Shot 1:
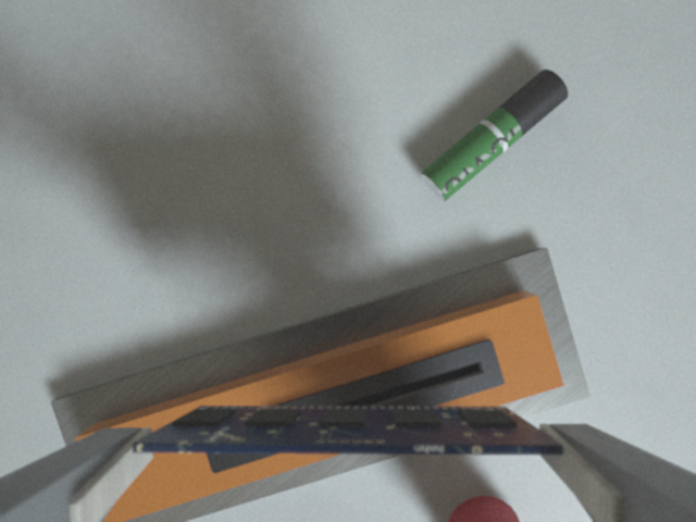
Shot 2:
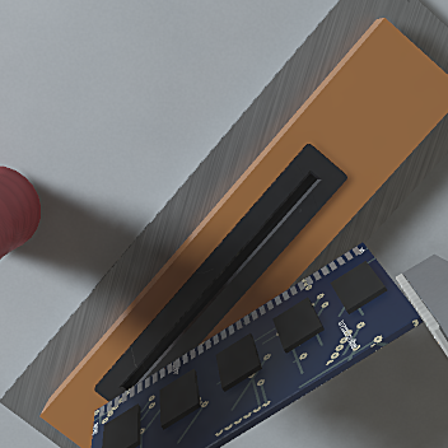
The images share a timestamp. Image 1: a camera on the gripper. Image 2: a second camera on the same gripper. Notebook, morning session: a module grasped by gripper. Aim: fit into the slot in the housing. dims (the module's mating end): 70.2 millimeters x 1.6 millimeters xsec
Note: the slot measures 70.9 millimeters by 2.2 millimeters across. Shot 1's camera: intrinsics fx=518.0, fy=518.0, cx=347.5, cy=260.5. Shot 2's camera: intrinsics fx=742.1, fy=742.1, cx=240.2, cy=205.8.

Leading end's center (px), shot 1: [351, 409]
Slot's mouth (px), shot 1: [351, 407]
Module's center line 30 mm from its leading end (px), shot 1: [345, 441]
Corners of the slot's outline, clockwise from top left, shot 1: [225, 441], [475, 364], [478, 372], [228, 449]
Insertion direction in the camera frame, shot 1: [-0.01, -0.06, 1.00]
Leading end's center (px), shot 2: [228, 329]
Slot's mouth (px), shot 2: [216, 286]
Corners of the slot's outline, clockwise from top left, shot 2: [308, 176], [315, 182], [130, 390], [123, 385]
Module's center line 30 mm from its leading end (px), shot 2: [246, 406]
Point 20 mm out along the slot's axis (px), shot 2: [214, 315]
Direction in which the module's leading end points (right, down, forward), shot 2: [-0.12, -0.31, 0.94]
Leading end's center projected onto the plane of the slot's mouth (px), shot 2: [229, 303]
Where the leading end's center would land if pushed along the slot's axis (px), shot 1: [350, 387]

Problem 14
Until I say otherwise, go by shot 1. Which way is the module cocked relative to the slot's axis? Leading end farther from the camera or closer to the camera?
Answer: Farther

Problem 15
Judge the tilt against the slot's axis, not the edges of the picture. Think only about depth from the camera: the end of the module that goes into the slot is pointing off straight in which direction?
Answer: Away from the camera

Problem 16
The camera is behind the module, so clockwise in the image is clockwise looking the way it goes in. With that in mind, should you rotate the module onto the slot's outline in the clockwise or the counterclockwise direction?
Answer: Rotate it in the counterclockwise direction.

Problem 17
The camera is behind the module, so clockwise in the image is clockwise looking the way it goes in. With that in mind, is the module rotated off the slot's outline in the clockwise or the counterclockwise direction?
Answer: It's rotated off in the clockwise direction.

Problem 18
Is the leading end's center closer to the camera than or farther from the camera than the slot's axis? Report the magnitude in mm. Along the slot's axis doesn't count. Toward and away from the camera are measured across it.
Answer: Closer, 5 mm

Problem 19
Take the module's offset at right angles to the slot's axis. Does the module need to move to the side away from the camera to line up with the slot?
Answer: Yes

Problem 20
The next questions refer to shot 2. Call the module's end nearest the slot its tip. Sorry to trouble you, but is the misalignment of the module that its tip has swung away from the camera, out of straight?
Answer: No
